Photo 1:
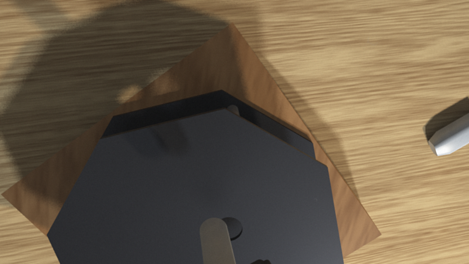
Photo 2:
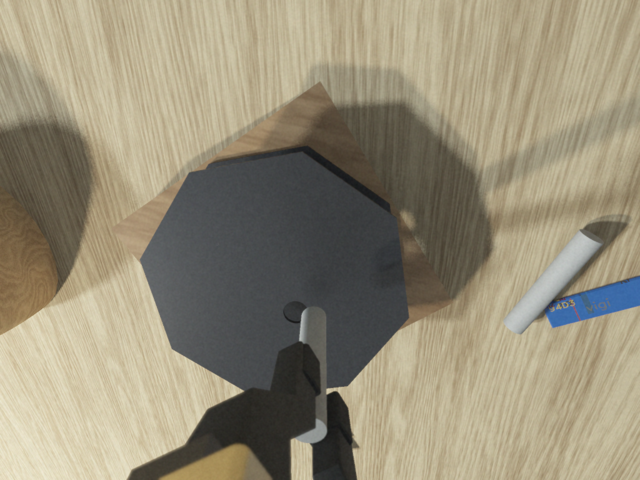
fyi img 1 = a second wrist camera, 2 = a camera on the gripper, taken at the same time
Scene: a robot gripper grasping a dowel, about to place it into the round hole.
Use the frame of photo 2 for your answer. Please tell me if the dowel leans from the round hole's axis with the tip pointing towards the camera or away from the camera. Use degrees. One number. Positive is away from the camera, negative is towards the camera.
-4
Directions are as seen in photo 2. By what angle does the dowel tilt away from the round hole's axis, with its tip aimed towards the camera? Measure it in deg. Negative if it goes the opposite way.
4
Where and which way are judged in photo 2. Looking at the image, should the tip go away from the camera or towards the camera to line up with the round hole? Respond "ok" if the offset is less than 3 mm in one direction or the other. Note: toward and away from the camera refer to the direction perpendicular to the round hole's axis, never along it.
Away
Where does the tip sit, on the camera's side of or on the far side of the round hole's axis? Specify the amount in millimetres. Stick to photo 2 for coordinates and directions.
Camera's side, 7.5 mm
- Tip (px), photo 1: x=213, y=230
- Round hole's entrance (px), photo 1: x=228, y=229
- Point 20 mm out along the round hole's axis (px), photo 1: x=231, y=259
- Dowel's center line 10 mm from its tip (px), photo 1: x=216, y=244
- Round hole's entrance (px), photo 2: x=295, y=312
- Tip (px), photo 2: x=313, y=316
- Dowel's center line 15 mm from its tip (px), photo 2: x=312, y=339
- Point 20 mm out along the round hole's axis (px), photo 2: x=290, y=336
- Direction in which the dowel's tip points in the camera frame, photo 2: [0.01, -0.40, 0.92]
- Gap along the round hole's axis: 13.7 mm
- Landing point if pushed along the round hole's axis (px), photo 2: x=315, y=301
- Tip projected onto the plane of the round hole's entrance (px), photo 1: x=212, y=210
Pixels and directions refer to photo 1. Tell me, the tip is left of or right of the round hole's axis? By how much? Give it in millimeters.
Left, 5.9 mm
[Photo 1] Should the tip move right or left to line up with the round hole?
Right
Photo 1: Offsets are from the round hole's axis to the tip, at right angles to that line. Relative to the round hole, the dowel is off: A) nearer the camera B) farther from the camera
A
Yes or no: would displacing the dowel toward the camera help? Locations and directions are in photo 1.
No
